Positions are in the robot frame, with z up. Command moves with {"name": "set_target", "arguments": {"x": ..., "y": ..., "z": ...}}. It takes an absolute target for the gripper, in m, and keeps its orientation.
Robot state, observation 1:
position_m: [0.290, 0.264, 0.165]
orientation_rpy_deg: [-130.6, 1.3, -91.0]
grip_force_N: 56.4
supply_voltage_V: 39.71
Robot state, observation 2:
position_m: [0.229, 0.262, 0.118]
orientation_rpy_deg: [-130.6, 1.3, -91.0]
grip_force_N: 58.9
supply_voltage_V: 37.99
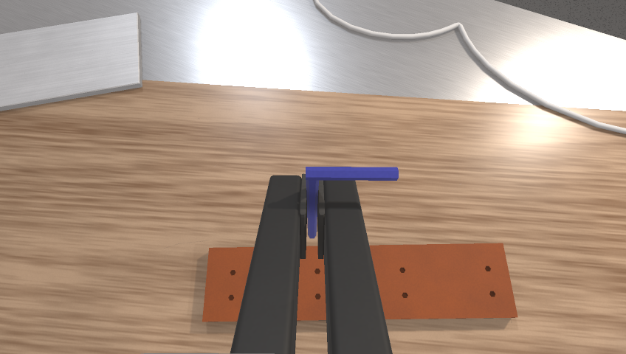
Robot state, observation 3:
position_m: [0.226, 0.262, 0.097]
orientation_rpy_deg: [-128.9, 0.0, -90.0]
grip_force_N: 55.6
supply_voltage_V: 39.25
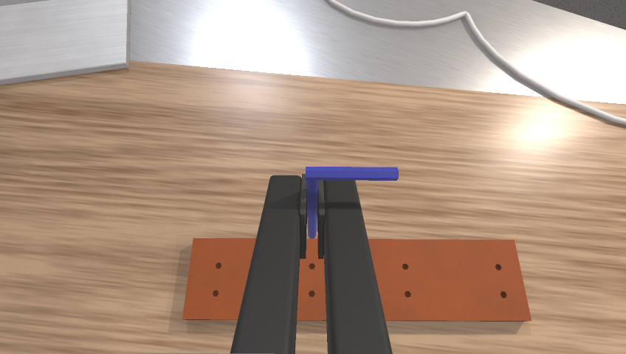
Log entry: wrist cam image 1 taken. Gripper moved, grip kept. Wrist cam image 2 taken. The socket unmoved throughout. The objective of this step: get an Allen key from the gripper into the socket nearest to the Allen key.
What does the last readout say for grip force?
55.6 N

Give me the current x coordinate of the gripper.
0.226
